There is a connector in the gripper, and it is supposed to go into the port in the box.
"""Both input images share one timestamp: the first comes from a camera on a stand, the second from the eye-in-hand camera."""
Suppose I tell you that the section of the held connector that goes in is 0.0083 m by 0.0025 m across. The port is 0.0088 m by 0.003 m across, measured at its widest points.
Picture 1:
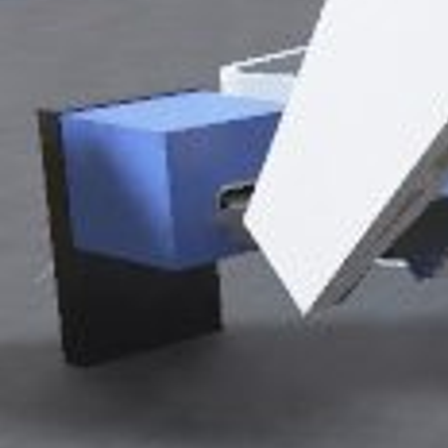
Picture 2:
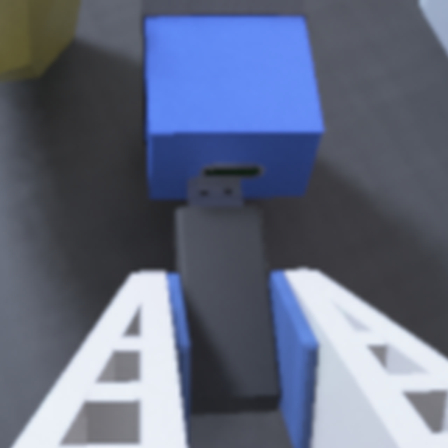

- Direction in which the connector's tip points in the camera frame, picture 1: [-0.75, -0.14, 0.65]

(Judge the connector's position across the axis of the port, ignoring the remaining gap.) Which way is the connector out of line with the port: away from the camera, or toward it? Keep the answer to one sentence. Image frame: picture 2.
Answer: It is out of line away from the camera.

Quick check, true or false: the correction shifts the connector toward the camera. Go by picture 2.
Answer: True

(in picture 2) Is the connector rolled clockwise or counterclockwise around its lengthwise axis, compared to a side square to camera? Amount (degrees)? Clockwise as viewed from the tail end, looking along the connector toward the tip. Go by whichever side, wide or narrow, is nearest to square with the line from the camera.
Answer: Clockwise, 7°
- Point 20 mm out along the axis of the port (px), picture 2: (242, 290)
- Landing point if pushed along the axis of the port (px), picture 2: (213, 178)
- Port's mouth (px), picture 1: (243, 197)
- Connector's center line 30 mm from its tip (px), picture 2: (229, 355)
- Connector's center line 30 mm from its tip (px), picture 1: (386, 224)
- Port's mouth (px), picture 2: (232, 171)
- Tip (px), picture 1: (230, 215)

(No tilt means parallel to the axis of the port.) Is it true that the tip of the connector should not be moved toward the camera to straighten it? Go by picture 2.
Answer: No

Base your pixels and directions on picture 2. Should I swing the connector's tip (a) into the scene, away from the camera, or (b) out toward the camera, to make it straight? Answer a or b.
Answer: b
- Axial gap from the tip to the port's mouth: 0.3 mm
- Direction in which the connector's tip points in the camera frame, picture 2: [-0.02, -0.85, 0.53]
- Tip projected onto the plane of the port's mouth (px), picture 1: (229, 215)
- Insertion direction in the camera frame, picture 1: [-0.75, -0.23, 0.62]
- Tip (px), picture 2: (213, 180)

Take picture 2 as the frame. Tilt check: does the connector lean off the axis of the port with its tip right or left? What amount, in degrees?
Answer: Left, 1°
